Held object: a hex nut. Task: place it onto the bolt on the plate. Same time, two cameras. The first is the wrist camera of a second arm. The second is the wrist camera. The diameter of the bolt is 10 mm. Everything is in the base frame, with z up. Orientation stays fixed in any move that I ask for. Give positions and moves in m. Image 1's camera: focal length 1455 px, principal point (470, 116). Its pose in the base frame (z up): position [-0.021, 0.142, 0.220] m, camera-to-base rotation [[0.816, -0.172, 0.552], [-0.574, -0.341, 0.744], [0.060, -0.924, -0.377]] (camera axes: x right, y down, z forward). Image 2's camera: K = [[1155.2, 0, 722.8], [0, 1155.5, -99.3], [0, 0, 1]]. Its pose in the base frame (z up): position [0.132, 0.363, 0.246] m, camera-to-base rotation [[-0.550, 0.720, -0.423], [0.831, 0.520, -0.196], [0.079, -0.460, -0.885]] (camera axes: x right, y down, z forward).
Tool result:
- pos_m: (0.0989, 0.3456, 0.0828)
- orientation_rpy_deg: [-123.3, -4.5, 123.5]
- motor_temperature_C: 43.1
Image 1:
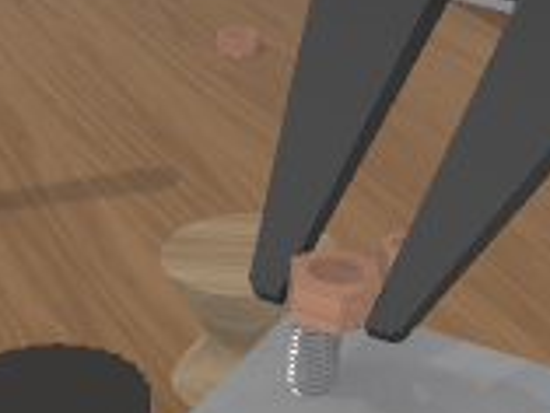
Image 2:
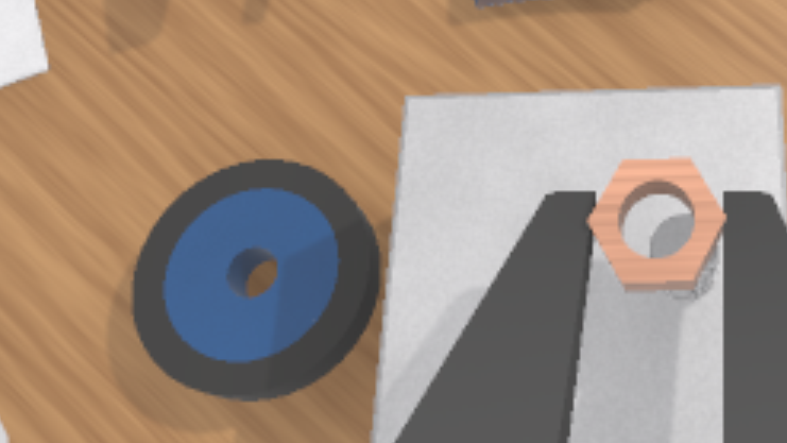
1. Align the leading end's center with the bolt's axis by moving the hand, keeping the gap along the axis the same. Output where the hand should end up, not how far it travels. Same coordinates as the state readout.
(0.0986, 0.3493, 0.0831)

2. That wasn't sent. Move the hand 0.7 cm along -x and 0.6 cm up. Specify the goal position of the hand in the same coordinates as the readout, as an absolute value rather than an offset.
(0.0919, 0.3456, 0.0888)
